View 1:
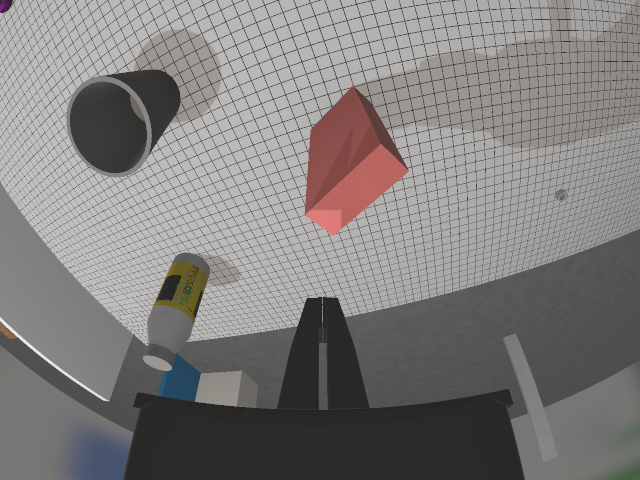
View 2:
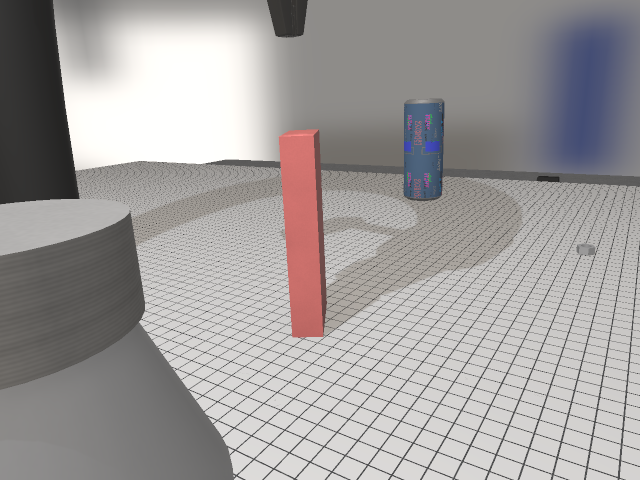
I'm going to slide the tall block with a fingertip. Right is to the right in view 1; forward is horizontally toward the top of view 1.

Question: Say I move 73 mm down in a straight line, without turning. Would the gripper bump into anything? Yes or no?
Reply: Yes
